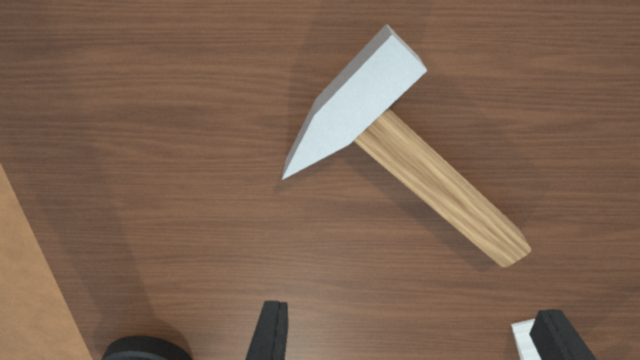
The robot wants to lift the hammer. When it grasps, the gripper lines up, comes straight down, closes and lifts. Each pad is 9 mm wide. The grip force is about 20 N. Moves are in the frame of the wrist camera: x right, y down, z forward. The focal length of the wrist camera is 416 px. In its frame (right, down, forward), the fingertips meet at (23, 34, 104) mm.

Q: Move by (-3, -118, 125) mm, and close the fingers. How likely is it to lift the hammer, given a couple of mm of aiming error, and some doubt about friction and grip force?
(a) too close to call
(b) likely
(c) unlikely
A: c
